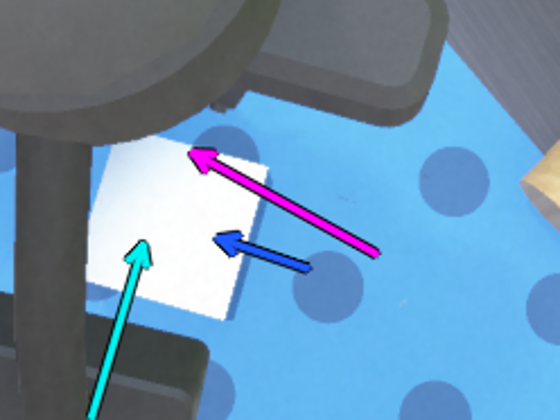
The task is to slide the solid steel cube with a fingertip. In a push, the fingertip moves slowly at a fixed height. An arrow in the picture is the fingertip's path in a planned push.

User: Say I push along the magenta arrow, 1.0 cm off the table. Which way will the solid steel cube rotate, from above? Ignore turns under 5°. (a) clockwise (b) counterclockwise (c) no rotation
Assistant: b
